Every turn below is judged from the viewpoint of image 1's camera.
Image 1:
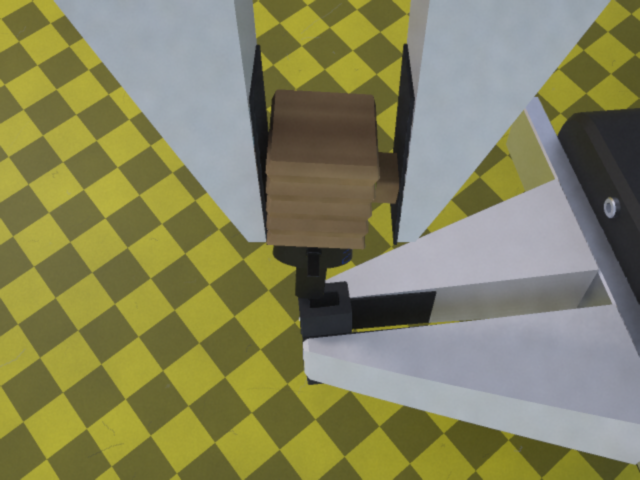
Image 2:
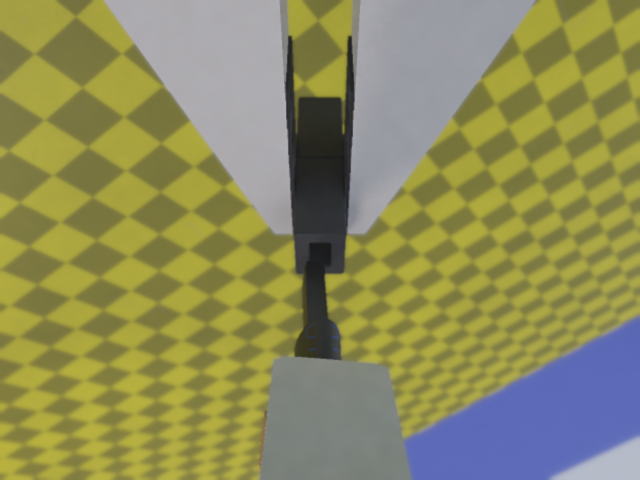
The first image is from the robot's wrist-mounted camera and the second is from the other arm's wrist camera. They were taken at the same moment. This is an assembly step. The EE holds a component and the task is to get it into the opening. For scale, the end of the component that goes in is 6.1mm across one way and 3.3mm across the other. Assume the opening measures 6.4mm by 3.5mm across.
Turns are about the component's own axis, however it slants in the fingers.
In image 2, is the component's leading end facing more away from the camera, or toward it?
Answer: Away
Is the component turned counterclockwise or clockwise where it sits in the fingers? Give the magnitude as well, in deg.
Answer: 0°
